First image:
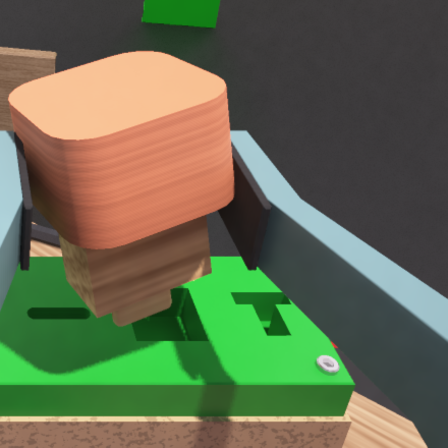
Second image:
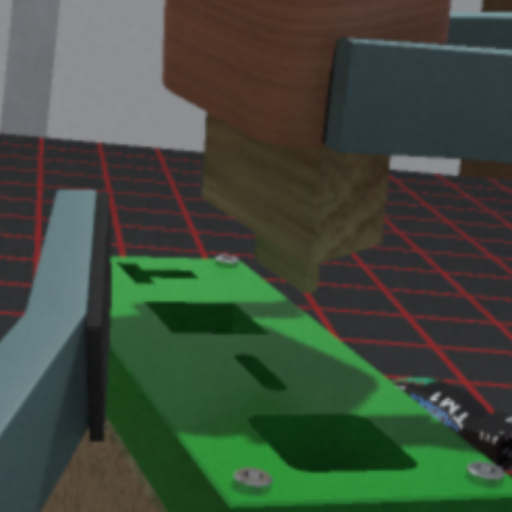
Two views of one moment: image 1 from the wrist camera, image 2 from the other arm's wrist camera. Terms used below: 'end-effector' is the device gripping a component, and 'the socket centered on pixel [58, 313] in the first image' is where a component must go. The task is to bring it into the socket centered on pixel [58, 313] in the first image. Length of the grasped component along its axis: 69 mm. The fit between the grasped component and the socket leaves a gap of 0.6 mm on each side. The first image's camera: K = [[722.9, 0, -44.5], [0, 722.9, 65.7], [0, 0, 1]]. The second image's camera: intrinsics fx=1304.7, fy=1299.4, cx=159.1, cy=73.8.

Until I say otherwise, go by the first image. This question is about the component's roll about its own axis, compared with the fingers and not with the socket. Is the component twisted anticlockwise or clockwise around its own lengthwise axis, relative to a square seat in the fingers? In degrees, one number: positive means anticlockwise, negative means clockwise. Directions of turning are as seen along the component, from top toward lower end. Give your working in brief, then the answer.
Across its lower end, its midline runs from [116, 324] to [169, 303]
Square in the fingers, that would run from [113, 318] to [172, 308]
So it's rolled about 17° anticlockwise
Final answer: 17
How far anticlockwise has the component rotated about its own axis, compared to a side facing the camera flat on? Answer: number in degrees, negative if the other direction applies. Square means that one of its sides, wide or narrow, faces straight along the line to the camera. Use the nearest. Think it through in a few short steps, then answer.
Across its lower end, its midline runs from [116, 324] to [169, 303]
Square to the camera, that would run from [112, 315] to [173, 311]
So it's rolled about 26° anticlockwise
Final answer: 26
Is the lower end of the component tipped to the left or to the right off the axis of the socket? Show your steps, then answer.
Lower end at [142, 313]
50 mm back along its center line: [120, 156]
If it were straight, that would be at [166, 168]
The difference has a component of 46.4 px to the left
At about 4.06 px/mm, that's 46.4 / 4.06 = 11.4 mm
Its top leans asin(11.4 / 50) = 13° that way, so its lower end points to the right
Final answer: right
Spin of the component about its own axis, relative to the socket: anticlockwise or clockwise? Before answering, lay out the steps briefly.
Across its lower end, its midline runs from [116, 324] to [169, 303]
Matched to the socket, that would run from [112, 318] to [172, 308]
So it's rolled about 18° anticlockwise
Final answer: anticlockwise
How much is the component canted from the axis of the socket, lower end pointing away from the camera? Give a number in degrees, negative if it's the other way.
-5
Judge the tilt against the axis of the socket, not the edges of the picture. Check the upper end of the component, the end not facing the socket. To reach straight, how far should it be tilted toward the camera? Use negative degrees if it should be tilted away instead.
5°
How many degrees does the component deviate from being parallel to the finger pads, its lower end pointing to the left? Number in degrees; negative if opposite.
-11
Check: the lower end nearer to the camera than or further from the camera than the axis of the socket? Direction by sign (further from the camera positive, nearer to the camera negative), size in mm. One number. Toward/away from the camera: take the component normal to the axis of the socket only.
-6.3
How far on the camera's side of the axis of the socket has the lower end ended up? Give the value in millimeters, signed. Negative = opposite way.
6.3
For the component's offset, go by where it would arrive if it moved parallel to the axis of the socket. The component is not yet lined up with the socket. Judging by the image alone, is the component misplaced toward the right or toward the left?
Toward the right
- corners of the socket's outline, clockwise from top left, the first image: [26, 307], [88, 307], [91, 319], [28, 319]
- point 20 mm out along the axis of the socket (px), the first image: [63, 263]
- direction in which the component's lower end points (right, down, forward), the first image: [0.20, 0.93, 0.32]
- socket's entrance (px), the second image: [260, 371]
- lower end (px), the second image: [285, 274]
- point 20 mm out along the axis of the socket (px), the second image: [272, 269]
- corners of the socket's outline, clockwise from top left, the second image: [231, 354], [253, 354], [291, 390], [267, 390]
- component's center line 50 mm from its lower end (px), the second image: [301, 45]
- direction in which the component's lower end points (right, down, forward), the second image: [-0.03, 0.94, 0.34]
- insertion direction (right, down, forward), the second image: [-0.11, 0.99, 0.12]
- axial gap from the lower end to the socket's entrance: 12.9 mm
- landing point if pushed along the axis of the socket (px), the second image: [278, 334]
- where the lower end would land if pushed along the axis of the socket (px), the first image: [137, 345]
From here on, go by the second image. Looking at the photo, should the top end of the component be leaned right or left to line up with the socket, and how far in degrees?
Right, 3°
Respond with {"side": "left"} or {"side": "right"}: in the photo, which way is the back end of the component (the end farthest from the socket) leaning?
{"side": "left"}
